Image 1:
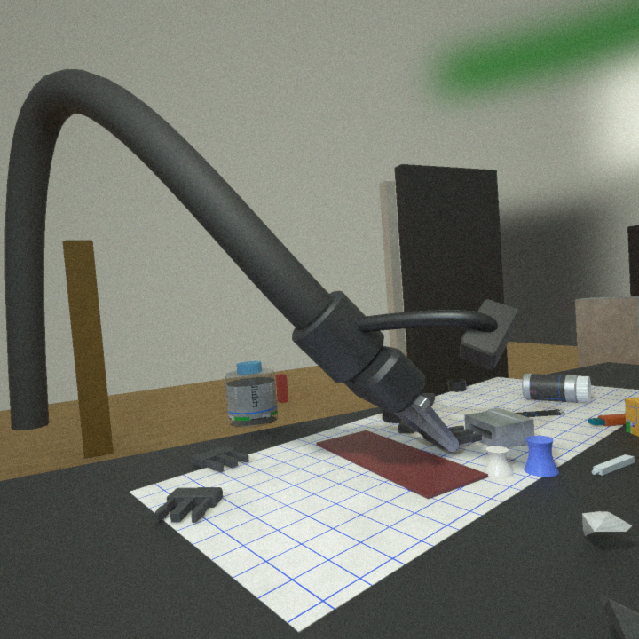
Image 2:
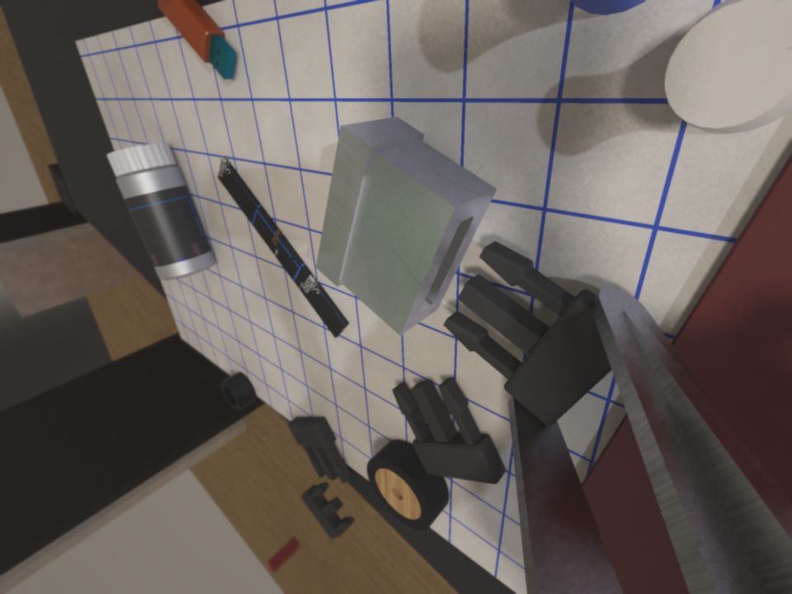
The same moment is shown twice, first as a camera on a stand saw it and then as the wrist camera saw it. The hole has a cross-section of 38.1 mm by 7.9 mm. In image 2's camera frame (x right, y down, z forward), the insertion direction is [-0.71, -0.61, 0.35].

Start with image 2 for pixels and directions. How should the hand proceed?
It's lined up and straight, so guide it straight in.
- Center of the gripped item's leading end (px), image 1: (471,432)
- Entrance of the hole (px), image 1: (479,431)
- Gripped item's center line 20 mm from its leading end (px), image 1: (454,435)
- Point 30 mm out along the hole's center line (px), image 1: (453,435)
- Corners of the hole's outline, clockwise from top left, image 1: (468,422), (491,432), (491,440), (469,430)
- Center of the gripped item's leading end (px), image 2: (467,286)
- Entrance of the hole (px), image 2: (444,268)
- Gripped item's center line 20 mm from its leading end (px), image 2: (520,327)
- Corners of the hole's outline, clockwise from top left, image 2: (459,222), (474,215), (432,304), (418,313)
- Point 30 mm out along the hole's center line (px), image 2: (522,329)
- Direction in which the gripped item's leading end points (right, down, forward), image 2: [-0.71, -0.61, 0.35]
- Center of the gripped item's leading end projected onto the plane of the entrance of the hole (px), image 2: (444,268)
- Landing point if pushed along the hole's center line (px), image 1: (479,431)
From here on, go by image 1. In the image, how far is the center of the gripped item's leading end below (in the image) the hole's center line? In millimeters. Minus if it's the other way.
0.0
